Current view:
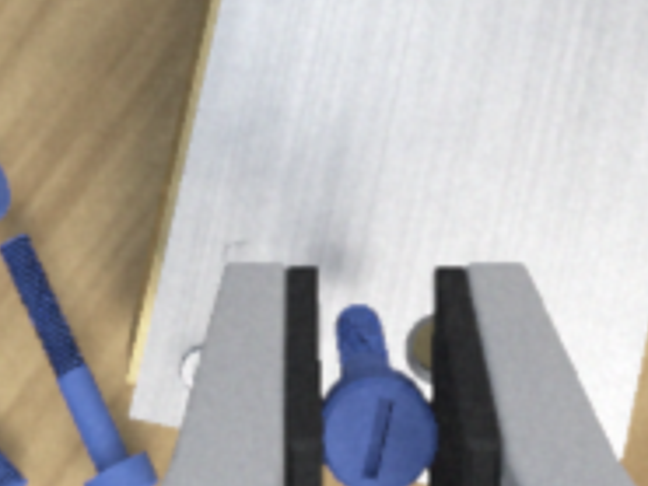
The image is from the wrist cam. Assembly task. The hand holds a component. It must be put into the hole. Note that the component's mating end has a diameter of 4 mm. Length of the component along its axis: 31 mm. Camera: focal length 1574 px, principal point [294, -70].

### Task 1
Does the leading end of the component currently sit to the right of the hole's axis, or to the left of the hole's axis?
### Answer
left

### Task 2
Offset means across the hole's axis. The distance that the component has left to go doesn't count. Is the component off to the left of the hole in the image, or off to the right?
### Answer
It's off to the left.

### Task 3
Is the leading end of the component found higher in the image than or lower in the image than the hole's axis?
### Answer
higher

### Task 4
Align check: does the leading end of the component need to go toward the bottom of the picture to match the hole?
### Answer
yes
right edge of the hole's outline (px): [468, 349]
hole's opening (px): [441, 349]

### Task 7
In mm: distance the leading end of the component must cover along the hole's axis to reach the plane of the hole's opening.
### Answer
Unclear from nearly end-on: probably 3 to 19 mm. A side view would help.
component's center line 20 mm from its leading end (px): [369, 391]
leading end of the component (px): [358, 326]
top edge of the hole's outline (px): [441, 322]
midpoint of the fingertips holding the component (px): [373, 376]

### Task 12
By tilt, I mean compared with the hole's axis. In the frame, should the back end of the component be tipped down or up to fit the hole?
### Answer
up

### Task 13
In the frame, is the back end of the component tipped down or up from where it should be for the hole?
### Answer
down
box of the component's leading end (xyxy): [334, 302, 381, 349]
